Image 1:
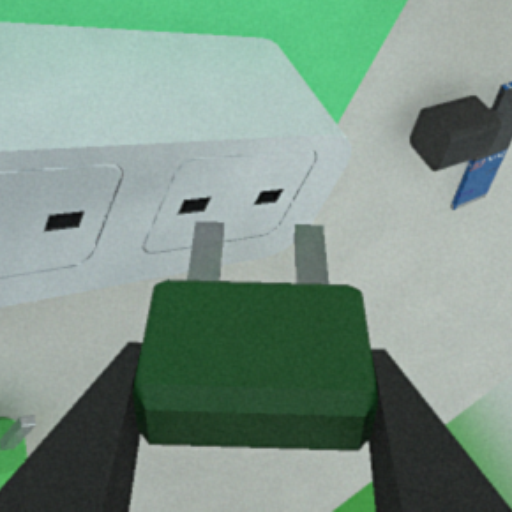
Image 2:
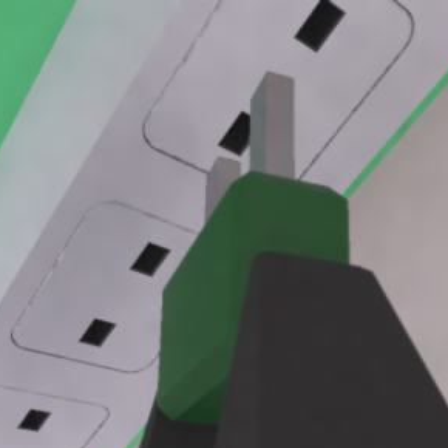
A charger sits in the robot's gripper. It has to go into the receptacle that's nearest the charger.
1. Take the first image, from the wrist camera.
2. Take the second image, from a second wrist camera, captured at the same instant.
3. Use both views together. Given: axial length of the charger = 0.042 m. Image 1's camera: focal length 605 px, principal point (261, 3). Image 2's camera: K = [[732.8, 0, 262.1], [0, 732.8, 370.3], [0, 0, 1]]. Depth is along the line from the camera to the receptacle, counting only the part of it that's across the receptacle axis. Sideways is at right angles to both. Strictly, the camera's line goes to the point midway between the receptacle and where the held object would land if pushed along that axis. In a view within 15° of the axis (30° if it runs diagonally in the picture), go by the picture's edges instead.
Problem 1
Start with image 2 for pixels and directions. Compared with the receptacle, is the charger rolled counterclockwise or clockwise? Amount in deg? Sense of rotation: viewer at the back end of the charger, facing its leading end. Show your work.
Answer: Across its leading end, its midline runs from (232, 127) to (258, 133)
Matched to the receptacle, that would run from (235, 124) to (255, 135)
So it's rolled about 21° counterclockwise
Answer: counterclockwise, 21°
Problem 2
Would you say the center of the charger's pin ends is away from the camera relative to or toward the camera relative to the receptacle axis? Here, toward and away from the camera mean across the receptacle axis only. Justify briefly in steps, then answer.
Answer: Image 2: leading end at (245, 130), receptacle at (278, 82)
Image 1: leading end at (259, 228), receptacle at (233, 201)
Let g be the gap along the axis, d the offset away from image 2's camera, and s the offset to the right in image 2
s ≈ -8.1 mm
In image 2 it looks 3.0 mm out along the axis: 0.57 g + 0.82 d + 0.04 s = 3.0
In image 1 it looks 7.8 mm out along the axis: 0.85 g + 0.22 d + 0.47 s = 7.8
Solving: g = 15.4 mm, d = -6.6 mm
Answer: toward
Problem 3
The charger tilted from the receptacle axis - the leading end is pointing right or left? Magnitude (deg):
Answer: right, 24°
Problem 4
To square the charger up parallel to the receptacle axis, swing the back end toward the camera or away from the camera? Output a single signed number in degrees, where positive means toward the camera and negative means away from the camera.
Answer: 14
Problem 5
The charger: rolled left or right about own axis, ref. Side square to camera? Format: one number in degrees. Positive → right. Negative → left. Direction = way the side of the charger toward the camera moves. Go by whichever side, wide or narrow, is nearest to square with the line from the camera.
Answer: 19
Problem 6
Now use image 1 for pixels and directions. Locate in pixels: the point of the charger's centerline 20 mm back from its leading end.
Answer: (257, 309)
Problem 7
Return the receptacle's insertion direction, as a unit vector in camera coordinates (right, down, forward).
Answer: [-0.43, -0.55, 0.71]
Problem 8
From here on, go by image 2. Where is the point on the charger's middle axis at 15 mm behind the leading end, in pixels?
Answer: (243, 220)
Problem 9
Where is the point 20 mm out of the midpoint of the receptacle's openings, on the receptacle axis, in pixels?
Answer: (318, 150)
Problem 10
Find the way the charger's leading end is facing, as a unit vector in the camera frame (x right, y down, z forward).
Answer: [0.01, -0.96, 0.28]
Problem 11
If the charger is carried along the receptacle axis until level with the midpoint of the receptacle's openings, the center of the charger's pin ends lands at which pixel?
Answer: (219, 77)
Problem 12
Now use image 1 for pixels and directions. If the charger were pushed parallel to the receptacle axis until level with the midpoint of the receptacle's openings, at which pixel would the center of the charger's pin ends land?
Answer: (231, 175)
